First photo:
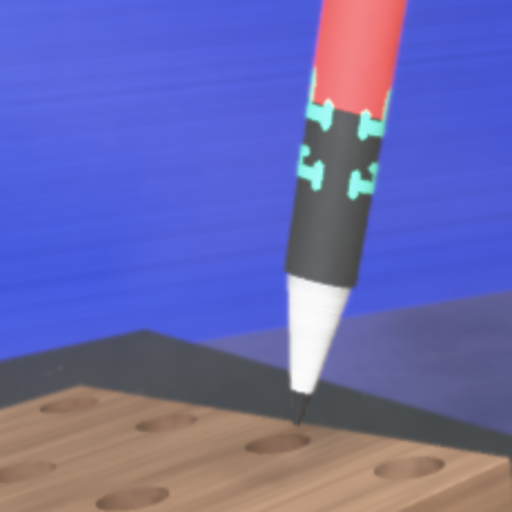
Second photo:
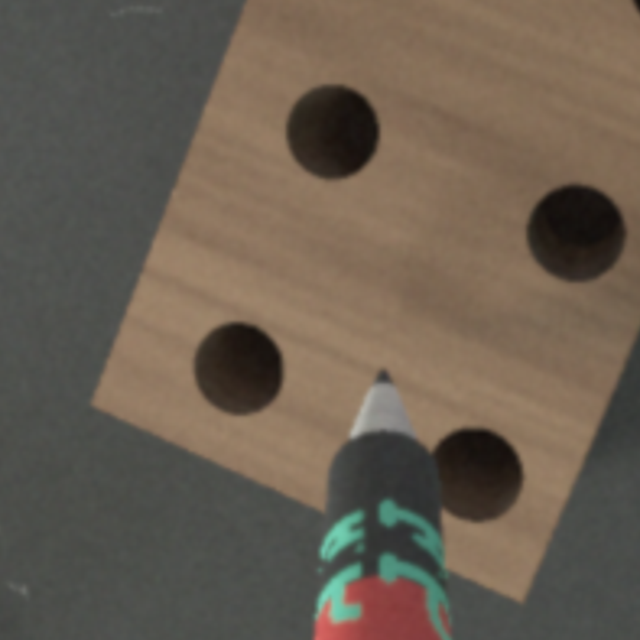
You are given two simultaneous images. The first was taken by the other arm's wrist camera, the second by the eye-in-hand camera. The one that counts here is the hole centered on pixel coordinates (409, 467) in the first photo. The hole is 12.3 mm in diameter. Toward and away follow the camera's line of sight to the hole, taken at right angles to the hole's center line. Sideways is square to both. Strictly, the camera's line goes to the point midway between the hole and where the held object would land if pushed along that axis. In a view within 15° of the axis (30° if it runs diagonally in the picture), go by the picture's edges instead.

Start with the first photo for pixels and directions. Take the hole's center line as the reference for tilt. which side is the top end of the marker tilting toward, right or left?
right
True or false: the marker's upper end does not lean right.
false
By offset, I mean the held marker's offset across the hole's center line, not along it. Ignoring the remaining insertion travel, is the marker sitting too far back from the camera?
No.
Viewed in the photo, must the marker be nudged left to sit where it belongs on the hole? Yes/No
No
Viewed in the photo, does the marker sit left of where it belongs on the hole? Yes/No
Yes
